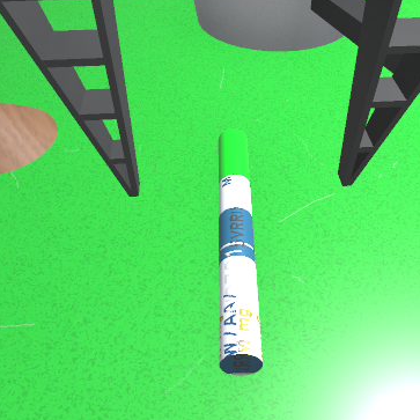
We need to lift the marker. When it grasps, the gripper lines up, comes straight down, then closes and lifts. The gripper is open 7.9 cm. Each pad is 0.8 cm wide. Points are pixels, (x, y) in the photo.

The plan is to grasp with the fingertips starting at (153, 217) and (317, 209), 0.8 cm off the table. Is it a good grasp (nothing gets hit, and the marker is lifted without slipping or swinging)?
Yes
